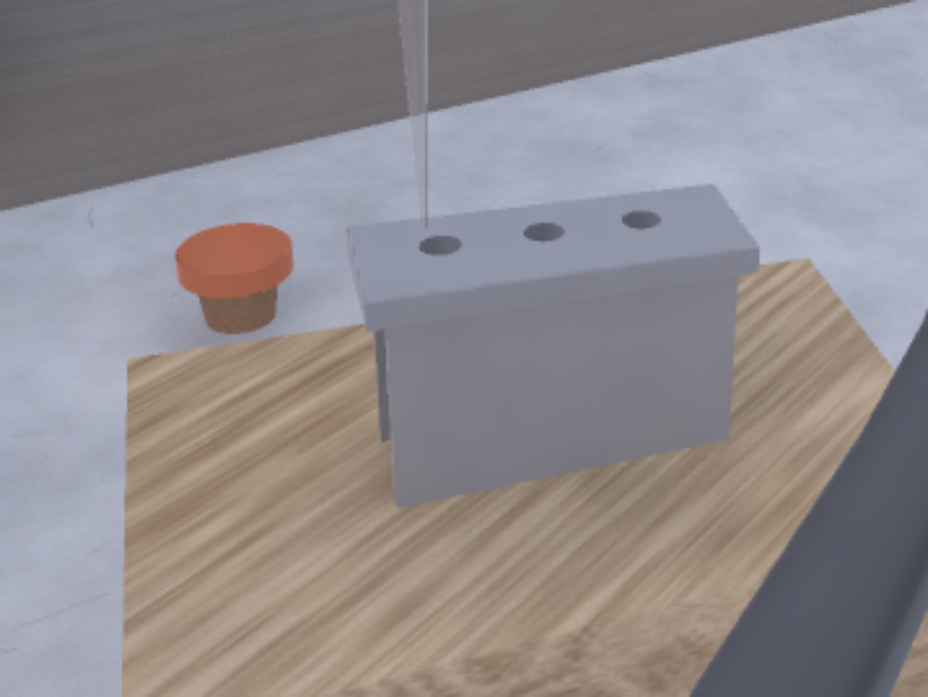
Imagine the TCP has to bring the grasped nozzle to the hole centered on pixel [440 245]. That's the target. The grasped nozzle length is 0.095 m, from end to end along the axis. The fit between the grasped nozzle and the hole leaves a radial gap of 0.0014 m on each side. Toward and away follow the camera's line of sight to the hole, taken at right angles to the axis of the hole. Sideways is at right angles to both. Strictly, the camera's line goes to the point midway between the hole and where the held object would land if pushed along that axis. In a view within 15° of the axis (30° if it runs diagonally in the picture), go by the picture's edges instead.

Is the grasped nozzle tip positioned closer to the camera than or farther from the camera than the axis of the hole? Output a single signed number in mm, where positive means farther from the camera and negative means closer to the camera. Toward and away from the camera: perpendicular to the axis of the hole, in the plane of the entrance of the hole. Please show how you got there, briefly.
Bottom at (424, 228), hole at (440, 245)
Gap along the axis ≈ 9.4 mm
Pushed straight in, it lands at (426, 272)
Its miss has a component of 26.5 px closer to the camera
Scale that way ≈ 2.63 px/mm
Offset = 26.5 / 2.63 = 10.1 mm
So: -10.1

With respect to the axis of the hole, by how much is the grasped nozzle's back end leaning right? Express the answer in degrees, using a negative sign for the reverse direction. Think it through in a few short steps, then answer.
Bottom at (424, 228)
30 mm back along its center line: (416, 75)
If it were straight, that would be at (417, 76)
The difference has a component of 1.5 px left
At about 6.19 px/mm, that's 1.5 / 6.19 = 0.2 mm
Its back end leans asin(0.2 / 30) = 0° that way
So: 0
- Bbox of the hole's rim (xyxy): [418, 235, 462, 255]
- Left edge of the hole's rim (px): (418, 246)
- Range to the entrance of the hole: 29.6 cm
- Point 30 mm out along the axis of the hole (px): (435, 102)
